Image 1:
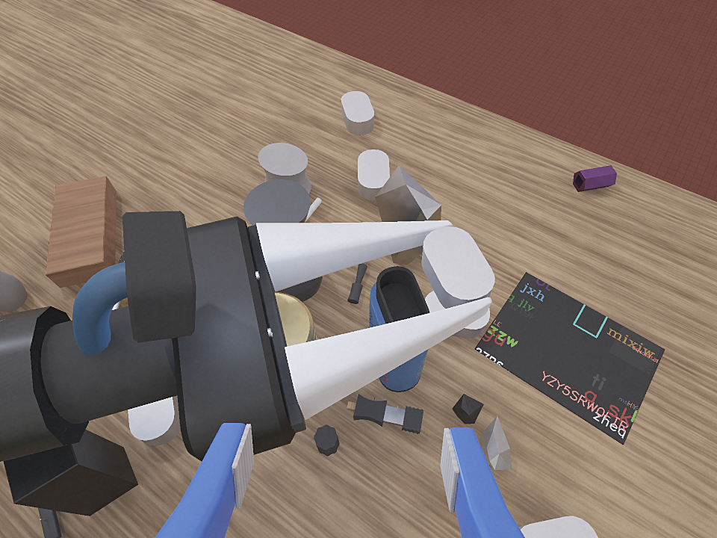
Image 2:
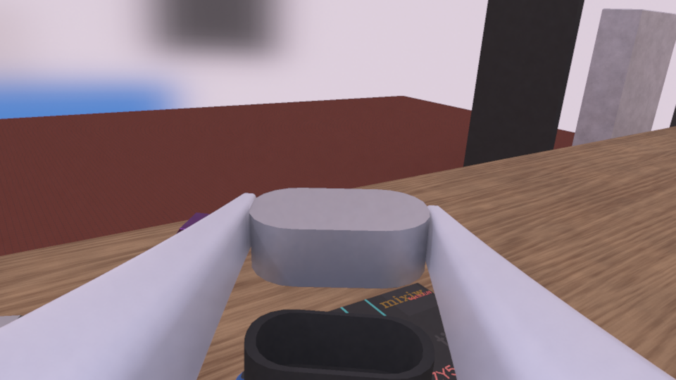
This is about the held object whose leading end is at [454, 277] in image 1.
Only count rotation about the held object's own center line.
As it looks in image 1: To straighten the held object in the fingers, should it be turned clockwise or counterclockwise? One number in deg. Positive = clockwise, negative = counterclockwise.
+2
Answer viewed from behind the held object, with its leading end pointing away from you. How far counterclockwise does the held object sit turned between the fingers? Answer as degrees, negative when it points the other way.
+2
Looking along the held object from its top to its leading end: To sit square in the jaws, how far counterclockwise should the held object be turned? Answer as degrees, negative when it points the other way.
-2
